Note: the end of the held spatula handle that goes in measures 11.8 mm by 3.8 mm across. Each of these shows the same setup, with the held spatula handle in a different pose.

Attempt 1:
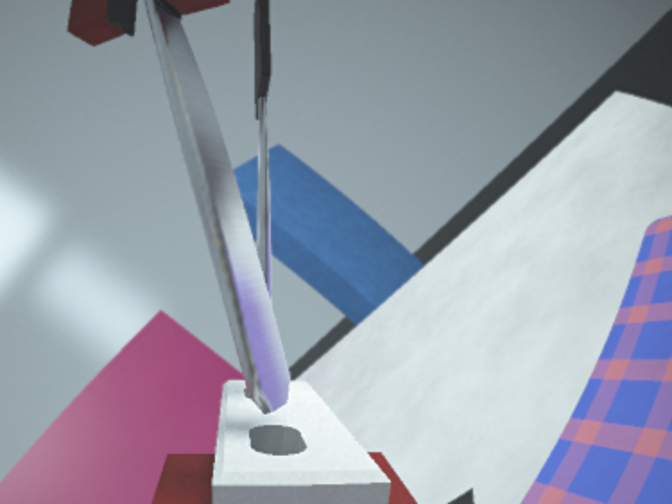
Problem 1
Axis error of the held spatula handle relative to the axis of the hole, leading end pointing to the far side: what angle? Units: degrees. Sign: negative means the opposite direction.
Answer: 0

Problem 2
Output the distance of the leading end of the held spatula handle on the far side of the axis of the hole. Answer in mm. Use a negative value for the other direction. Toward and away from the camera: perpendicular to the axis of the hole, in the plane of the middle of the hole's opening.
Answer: 5.5

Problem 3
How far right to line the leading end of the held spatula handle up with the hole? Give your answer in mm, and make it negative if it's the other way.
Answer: 0.3

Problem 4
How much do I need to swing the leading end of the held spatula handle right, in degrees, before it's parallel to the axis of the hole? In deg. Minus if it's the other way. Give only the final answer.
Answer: -15

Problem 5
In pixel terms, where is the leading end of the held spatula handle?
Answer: [275, 407]

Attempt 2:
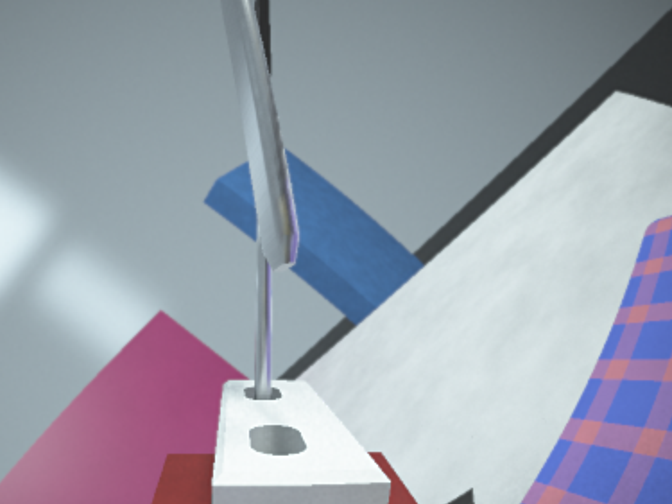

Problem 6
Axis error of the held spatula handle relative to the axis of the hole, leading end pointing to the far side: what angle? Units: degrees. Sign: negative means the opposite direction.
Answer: -6

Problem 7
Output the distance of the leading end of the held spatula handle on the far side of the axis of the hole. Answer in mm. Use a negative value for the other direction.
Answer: -2.1

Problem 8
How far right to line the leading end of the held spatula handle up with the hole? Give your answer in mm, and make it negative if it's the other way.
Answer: -0.7

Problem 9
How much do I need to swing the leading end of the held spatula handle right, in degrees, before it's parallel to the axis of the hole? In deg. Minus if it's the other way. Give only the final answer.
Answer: -8

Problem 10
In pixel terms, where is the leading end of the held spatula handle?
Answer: [283, 267]

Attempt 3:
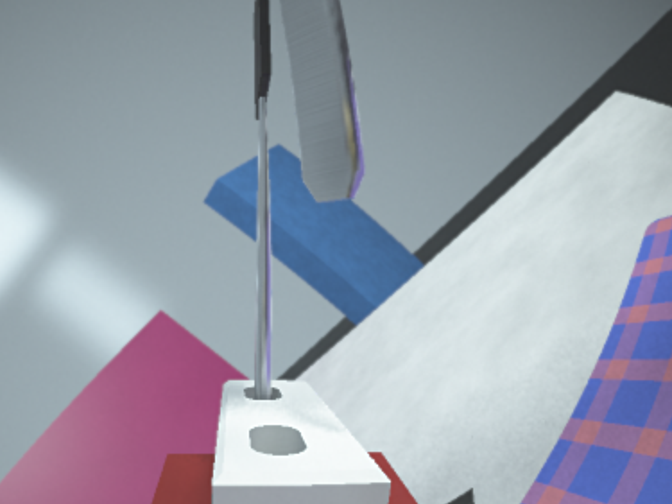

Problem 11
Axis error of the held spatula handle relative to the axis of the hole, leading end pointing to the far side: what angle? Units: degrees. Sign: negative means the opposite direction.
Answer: 6

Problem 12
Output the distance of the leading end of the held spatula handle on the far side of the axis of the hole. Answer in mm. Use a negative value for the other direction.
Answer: -3.8

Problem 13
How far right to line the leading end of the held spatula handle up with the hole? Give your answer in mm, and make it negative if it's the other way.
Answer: -9.2

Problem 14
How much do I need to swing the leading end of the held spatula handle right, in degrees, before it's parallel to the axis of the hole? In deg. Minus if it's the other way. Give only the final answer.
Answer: -5

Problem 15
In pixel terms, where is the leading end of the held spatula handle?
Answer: [335, 200]

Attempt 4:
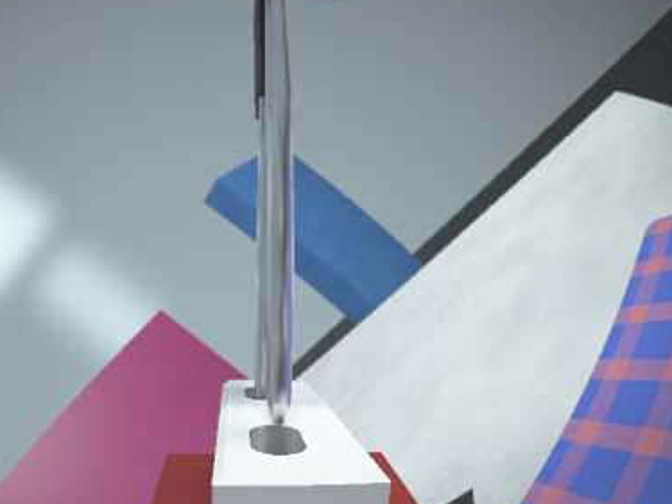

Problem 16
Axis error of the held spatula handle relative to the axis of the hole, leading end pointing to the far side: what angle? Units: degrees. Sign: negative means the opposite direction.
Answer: 0

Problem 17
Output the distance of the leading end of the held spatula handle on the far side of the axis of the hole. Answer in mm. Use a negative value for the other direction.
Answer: 0.0

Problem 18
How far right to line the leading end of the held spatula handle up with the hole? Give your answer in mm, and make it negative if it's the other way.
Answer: 0.0

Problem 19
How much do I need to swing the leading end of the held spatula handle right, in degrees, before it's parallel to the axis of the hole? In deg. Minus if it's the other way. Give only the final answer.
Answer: 0

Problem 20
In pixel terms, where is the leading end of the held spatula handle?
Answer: [277, 419]

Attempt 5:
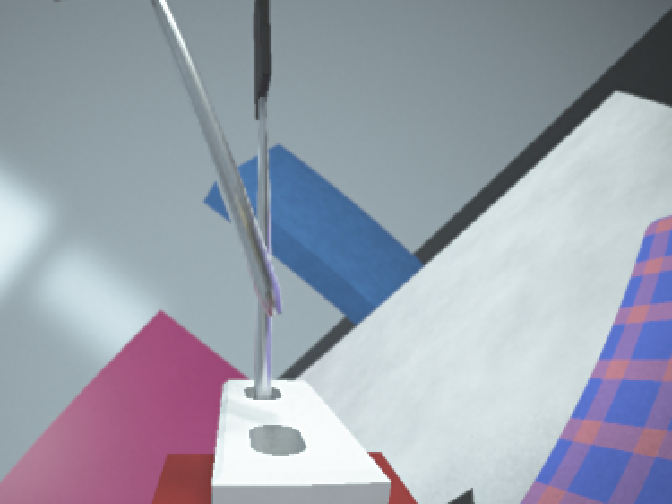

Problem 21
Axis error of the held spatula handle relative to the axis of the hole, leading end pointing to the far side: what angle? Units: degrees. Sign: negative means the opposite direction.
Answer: -4

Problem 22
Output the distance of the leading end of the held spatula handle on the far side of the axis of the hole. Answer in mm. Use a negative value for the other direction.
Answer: 5.3

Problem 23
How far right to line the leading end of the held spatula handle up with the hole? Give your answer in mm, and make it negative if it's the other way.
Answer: 0.6

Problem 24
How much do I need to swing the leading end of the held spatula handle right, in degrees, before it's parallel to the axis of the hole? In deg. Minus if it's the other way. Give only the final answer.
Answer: -19

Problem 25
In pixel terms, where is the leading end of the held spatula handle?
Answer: [275, 315]

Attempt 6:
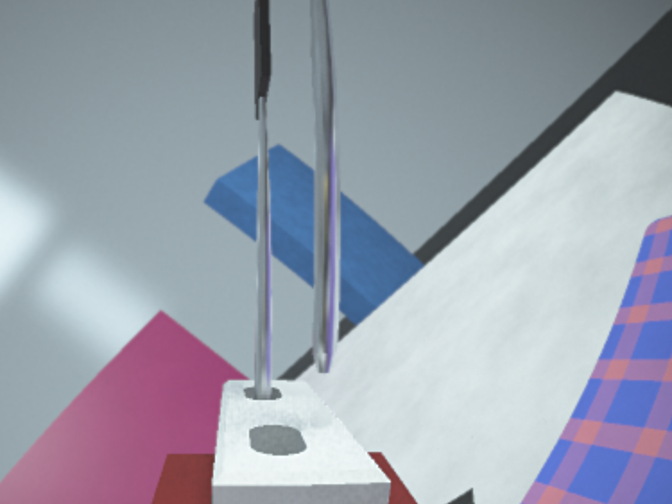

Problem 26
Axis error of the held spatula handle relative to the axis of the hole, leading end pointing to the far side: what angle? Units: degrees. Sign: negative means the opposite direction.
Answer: 3

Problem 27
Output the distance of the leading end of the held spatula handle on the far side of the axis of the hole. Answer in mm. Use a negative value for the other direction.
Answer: 8.6

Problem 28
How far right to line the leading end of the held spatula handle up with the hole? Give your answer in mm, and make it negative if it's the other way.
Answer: -8.3

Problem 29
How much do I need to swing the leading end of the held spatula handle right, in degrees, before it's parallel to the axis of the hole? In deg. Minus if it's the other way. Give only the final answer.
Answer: 0

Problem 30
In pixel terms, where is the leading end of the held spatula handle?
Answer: [324, 369]

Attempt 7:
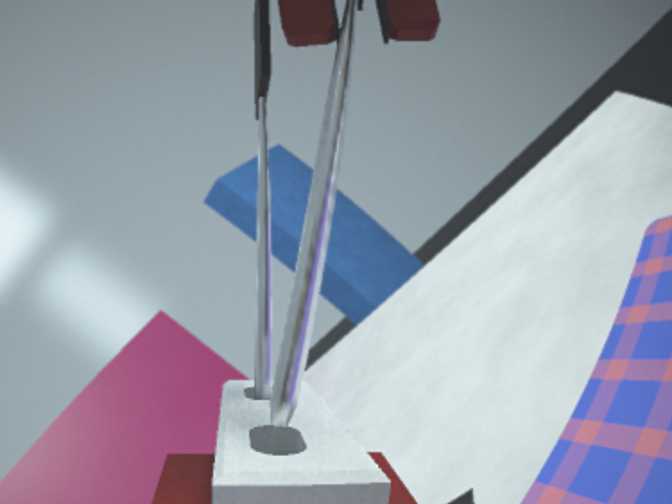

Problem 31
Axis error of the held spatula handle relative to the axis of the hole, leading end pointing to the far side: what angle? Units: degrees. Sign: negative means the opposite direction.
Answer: -12

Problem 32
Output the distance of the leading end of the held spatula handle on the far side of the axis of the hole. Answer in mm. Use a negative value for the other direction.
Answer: -1.7

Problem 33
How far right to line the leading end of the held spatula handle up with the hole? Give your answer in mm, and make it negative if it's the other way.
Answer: -0.4

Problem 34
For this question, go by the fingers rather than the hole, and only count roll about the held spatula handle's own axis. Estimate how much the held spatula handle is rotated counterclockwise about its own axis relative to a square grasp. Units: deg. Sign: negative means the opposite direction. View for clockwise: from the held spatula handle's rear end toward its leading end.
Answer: 2

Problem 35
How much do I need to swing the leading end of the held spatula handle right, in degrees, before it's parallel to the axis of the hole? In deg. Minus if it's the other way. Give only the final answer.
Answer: 10

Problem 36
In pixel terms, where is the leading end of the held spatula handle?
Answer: [279, 425]

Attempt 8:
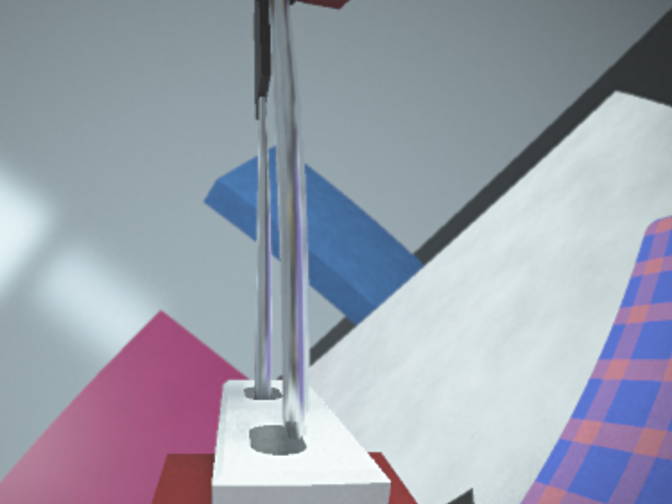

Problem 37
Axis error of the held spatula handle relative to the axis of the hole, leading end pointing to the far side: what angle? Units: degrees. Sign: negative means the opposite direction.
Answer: 2

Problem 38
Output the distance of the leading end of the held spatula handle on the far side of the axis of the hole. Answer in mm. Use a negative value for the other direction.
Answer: 2.8

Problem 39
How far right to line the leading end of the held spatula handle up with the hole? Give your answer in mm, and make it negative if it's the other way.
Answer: -3.5

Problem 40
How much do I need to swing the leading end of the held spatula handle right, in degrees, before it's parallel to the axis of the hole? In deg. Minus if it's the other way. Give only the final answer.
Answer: -2

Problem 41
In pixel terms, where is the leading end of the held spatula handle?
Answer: [296, 433]
